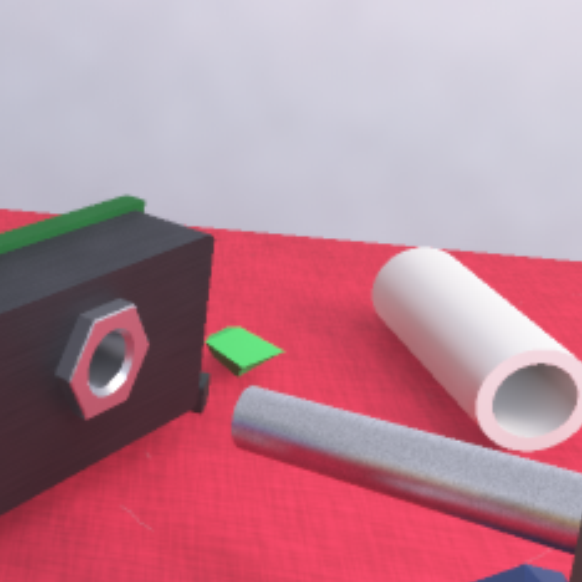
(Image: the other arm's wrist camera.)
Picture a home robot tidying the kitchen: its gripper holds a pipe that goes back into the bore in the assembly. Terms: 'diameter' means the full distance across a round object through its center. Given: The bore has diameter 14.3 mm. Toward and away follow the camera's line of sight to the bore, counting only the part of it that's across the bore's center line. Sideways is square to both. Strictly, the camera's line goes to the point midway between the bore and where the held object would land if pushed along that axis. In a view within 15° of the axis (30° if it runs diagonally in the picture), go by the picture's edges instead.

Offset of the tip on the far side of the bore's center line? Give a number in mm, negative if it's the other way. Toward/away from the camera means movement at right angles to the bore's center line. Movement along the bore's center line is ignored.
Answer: 3
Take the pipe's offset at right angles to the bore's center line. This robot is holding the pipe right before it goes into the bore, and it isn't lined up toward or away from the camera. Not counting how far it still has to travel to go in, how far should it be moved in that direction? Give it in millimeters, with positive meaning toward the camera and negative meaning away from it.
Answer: +3 mm
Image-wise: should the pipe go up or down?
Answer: Down
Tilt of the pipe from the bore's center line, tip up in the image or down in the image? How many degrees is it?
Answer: Down, 8°
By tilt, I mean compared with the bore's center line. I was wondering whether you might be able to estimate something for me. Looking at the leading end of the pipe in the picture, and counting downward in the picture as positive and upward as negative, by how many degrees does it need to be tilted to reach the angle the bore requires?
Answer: -8°
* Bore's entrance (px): (111, 362)
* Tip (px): (247, 417)
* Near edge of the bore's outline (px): (96, 355)
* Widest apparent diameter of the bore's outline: 60 px
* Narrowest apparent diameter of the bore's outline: 33 px
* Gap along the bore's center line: 35 mm
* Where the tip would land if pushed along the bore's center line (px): (119, 358)
